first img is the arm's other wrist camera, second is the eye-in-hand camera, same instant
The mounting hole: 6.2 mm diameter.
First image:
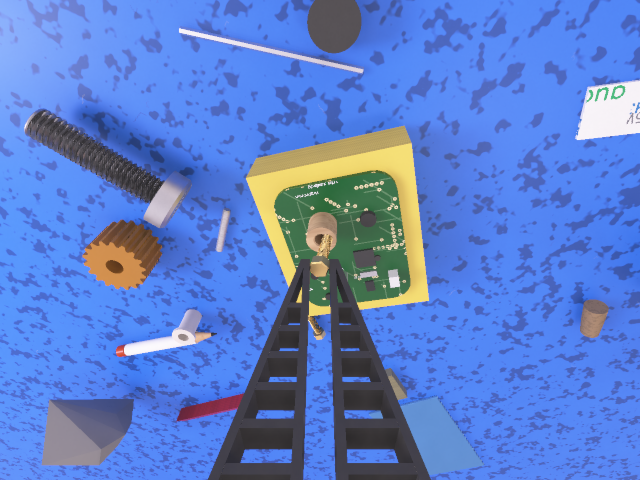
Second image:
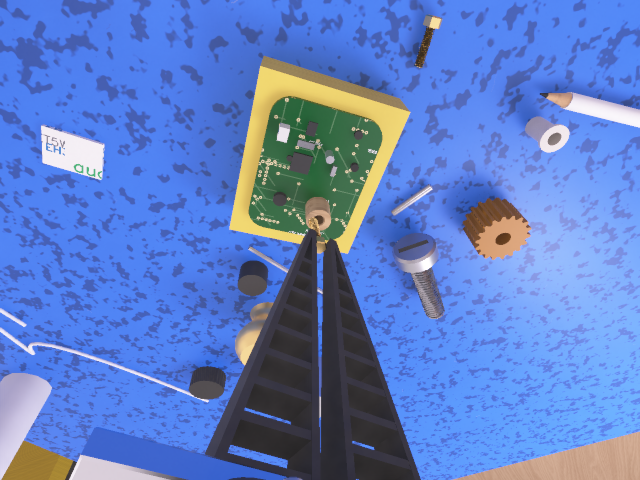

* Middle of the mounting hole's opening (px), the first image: (321,240)
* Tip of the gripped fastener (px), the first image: (327,238)
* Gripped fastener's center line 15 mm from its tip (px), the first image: (321,257)
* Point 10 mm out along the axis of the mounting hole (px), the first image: (319,253)
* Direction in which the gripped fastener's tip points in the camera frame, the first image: [0.17, -0.57, 0.81]
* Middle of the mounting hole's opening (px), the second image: (318,220)
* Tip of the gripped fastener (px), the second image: (312,220)
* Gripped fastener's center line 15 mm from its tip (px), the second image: (316,237)
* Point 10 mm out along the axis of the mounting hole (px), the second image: (319,230)
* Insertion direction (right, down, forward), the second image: [-0.05, -0.60, 0.80]
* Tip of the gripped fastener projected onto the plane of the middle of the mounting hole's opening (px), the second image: (312,220)
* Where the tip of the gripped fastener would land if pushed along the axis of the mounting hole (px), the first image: (327,237)

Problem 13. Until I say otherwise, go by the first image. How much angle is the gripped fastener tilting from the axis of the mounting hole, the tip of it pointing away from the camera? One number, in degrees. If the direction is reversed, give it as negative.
-0.6

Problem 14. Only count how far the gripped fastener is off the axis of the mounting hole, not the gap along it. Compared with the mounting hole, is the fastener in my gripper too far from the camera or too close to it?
It's too close to the camera.

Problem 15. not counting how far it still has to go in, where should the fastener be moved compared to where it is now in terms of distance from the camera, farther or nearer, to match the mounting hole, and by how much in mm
farther, 1.7 mm

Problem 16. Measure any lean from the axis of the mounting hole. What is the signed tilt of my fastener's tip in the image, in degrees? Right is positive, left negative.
6.5°

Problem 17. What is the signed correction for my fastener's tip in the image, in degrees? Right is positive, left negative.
-6.5°
